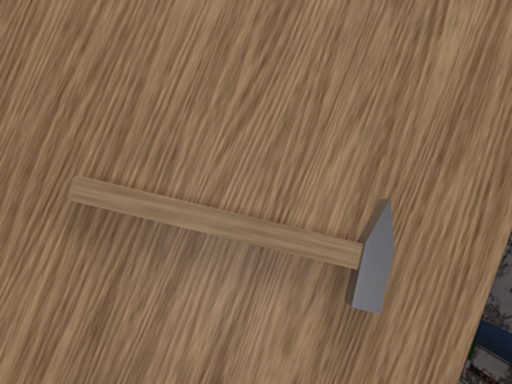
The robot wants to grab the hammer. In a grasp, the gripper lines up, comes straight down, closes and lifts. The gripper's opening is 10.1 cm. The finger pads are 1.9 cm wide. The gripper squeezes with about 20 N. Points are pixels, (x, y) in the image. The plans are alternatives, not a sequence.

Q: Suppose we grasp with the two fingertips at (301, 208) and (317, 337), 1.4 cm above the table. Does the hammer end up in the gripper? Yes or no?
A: Yes

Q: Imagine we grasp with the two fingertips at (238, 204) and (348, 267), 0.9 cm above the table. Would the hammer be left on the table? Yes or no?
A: Yes

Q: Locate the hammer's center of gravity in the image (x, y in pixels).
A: (347, 256)

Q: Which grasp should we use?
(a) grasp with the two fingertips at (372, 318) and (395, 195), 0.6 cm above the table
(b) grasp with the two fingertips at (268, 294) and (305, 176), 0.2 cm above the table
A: (b)

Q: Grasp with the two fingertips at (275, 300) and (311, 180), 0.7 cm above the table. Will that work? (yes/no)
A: yes

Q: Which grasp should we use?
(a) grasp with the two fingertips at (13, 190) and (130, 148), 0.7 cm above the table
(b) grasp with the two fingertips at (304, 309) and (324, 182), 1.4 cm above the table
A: (b)

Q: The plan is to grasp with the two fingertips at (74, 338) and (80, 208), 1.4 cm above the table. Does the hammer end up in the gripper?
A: No.

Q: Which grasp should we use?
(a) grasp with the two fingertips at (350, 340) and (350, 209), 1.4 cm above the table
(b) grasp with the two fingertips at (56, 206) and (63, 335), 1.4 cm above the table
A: (a)
